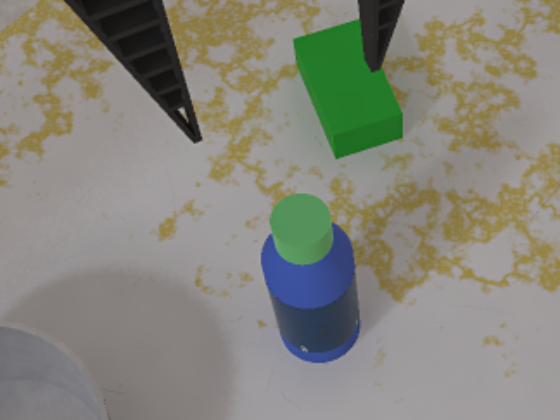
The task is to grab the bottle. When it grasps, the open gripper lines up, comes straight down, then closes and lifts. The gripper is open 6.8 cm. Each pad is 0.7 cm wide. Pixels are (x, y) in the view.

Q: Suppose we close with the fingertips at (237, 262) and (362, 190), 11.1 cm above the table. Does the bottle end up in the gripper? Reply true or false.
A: true
